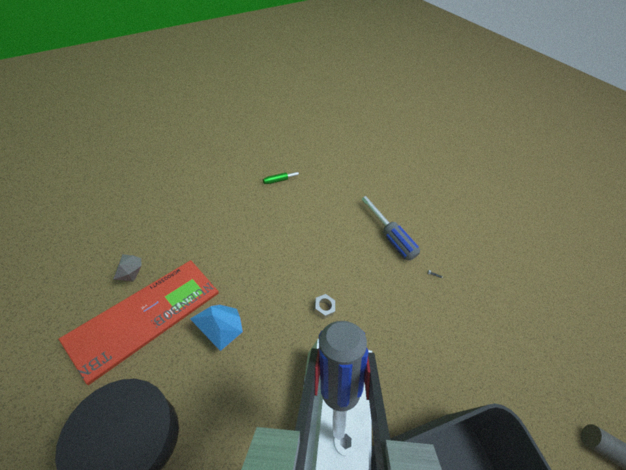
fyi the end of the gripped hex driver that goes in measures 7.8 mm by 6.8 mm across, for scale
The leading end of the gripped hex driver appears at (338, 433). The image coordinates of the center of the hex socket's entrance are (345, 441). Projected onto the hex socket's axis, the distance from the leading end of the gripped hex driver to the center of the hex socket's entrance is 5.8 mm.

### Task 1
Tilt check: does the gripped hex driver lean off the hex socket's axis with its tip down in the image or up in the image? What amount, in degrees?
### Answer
Down, 18°
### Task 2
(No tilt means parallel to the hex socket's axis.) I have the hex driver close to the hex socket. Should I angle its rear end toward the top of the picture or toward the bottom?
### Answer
Bottom
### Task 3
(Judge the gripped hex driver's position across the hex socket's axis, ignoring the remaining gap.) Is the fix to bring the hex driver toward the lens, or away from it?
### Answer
Away from the lens, 5.1 mm.
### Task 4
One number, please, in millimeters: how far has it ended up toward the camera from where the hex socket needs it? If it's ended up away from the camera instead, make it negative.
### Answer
+5.1 mm
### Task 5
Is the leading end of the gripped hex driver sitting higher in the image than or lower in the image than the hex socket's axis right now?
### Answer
Higher
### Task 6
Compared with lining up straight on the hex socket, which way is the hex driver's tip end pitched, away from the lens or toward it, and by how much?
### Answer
Away from the lens, 11°
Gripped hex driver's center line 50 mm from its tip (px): (340, 393)
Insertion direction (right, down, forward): [-0.22, 0.60, 0.77]
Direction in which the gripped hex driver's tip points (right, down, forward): [0.04, 0.81, 0.59]
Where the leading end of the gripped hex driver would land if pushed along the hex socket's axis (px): (336, 434)
